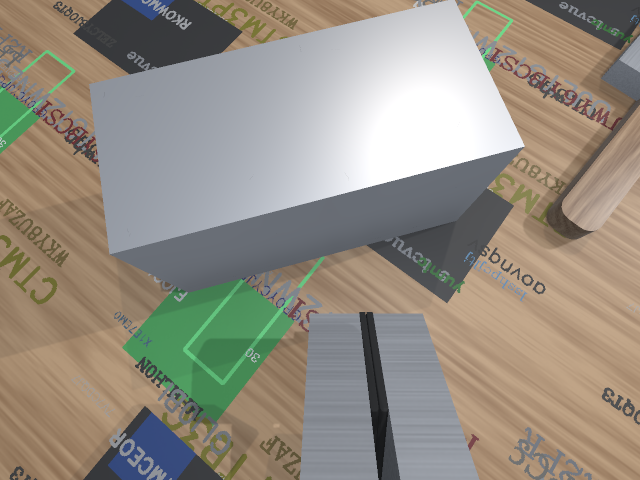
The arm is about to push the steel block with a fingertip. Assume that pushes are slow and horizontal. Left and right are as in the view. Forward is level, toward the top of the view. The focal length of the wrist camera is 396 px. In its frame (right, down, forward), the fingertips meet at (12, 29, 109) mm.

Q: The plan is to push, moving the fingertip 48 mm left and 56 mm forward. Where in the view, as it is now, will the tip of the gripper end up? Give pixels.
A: (206, 163)

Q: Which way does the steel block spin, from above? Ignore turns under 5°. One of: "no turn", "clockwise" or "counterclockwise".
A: clockwise
